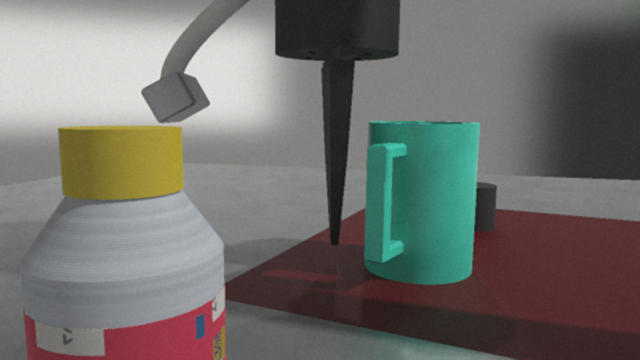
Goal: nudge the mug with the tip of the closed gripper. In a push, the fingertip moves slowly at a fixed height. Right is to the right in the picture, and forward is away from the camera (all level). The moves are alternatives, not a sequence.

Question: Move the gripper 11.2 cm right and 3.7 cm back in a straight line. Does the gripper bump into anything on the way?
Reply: Yes

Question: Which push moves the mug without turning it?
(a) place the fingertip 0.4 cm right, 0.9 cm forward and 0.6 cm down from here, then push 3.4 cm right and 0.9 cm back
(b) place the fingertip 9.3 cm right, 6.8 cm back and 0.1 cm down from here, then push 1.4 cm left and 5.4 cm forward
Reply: (a)

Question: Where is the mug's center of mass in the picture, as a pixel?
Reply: (415, 205)

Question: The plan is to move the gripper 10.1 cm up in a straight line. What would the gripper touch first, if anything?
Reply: Nothing
